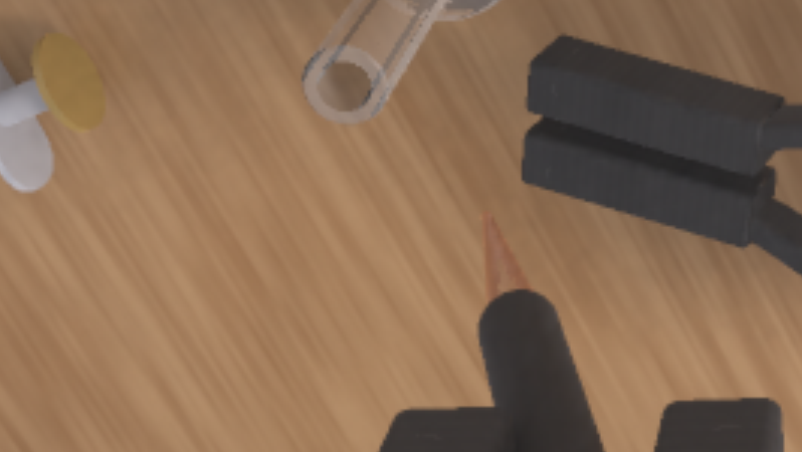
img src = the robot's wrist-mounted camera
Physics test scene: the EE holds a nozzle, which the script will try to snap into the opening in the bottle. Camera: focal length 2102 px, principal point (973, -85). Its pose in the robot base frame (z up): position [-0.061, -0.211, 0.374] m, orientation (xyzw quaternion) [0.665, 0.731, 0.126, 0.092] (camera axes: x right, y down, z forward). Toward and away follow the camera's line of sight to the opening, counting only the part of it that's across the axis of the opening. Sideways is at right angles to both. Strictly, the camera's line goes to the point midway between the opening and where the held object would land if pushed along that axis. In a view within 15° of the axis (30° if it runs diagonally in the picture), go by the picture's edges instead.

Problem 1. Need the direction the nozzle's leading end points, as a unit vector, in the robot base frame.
[0.18, -0.25, -0.95]

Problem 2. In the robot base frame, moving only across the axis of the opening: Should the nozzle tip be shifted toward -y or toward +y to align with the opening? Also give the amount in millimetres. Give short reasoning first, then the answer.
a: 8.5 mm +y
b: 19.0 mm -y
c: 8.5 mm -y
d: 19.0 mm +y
Move to the right ≈ -21.3 mm, along [0.41, 0.91, 0.00]
Move away from the viewer ≈ -1.0 mm, along [0.91, -0.41, 0.00]
y: -21.3 × 0.91 + -1.0 × -0.41 = -19.0 mm
=> b

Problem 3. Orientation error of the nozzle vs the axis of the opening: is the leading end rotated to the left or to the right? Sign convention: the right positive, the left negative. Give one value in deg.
-9

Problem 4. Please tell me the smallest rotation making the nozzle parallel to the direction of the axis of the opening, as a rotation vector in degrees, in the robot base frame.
[15, 10, 0]

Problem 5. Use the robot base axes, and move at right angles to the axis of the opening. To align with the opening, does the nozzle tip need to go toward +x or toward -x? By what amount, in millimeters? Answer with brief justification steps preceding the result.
Move to the right ≈ -21.3 mm, along [0.41, 0.91, 0.00]
Move away from the viewer ≈ -1.0 mm, along [0.91, -0.41, 0.00]
x: -21.3 × 0.41 + -1.0 × 0.91 = -9.6 mm
=> 9.6 mm -x

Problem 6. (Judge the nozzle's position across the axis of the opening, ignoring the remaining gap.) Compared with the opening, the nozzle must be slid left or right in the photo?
Left

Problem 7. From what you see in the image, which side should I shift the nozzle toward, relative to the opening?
The left

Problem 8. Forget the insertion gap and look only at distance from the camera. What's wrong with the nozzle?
Too far from the camera.

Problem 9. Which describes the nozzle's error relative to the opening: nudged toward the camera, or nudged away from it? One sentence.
It's nudged away from the camera.

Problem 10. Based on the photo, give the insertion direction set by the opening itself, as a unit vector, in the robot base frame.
[0.00, 0.00, -1.00]

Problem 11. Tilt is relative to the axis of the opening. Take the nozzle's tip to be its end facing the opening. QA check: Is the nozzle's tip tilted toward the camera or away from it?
The tip is tilted 16° away from the camera.
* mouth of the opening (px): (344, 86)
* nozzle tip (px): (486, 215)
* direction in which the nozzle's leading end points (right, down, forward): [-0.30, -0.14, 0.94]
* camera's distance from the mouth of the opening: 26.0 cm
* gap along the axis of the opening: 11.6 mm
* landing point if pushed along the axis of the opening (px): (504, 173)
